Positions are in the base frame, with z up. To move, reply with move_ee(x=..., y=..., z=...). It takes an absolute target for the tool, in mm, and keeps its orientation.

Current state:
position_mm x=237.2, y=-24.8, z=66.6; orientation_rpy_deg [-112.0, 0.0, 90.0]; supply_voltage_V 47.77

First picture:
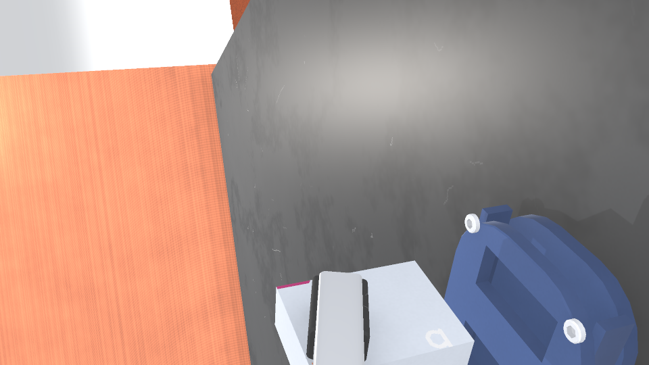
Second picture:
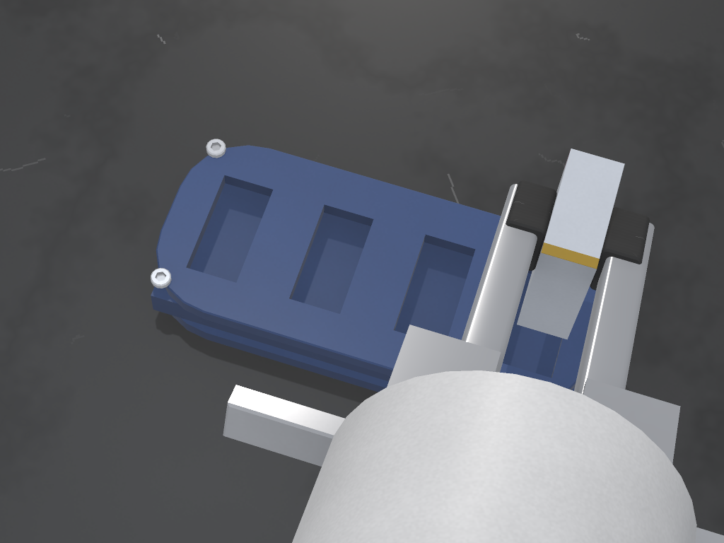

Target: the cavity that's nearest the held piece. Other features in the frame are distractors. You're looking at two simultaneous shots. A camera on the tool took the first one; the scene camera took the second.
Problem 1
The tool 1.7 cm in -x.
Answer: move_ee(x=220.2, y=-24.8, z=66.6)
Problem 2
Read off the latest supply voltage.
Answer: 47.77 V
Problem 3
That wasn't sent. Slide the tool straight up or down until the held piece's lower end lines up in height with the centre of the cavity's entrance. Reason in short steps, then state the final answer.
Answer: Now at x=237.2, y=-24.8, z=66.6
Move by x=0.0, y=0.0, z=-22.8
x: 237.2 + 0.0 = 237.2
y: -24.8 + 0.0 = -24.8
z: 66.6 - 22.8 = 43.8
=> move_ee(x=237.2, y=-24.8, z=43.8)
